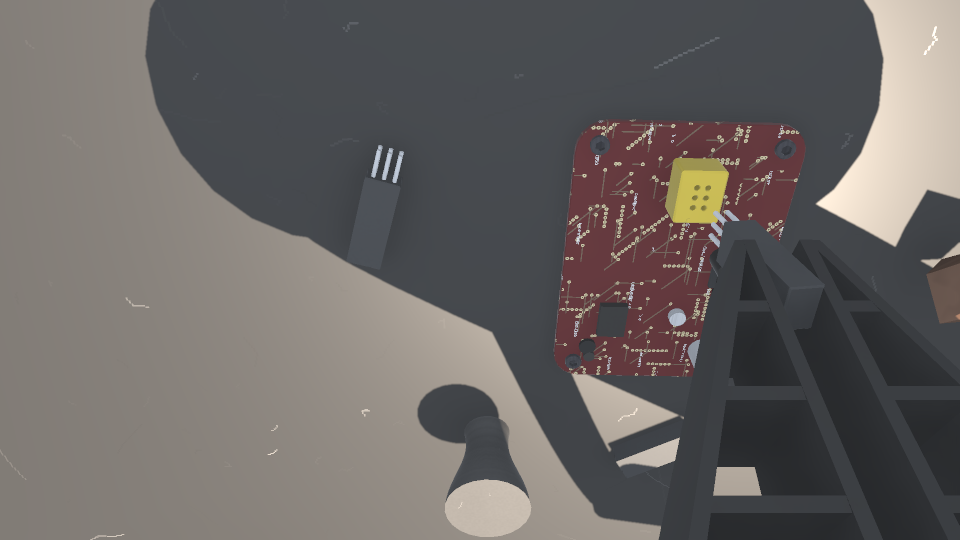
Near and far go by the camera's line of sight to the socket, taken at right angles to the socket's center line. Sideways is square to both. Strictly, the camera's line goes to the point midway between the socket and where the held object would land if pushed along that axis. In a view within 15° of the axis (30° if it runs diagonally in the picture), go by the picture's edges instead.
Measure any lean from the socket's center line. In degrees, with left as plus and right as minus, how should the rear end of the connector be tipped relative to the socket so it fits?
+6°
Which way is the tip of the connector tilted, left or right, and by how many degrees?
Left, 6 degrees
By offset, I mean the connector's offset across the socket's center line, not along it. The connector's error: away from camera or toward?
Toward the camera.
